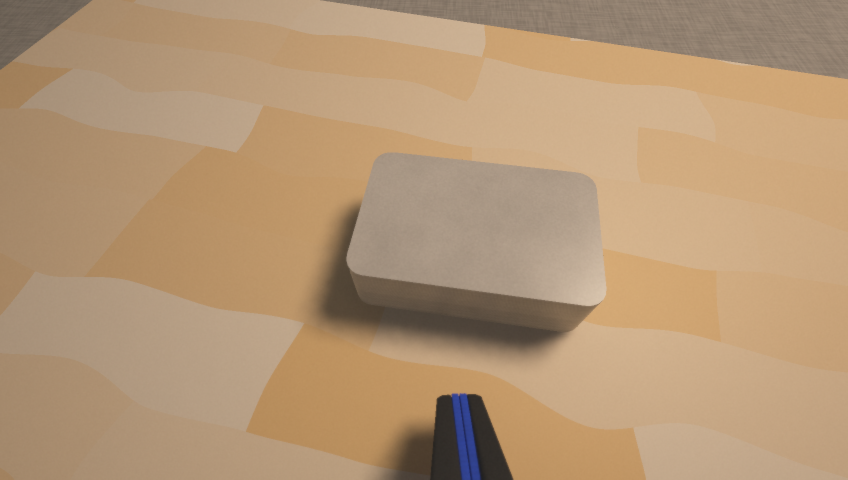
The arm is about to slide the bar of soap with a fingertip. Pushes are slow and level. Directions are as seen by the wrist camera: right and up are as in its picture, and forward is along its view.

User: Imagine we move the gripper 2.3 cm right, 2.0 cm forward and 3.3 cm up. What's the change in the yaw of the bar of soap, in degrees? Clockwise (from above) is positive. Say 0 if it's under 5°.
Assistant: -15

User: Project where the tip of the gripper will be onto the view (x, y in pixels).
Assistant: (522, 277)

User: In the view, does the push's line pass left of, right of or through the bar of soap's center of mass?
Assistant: Right of it
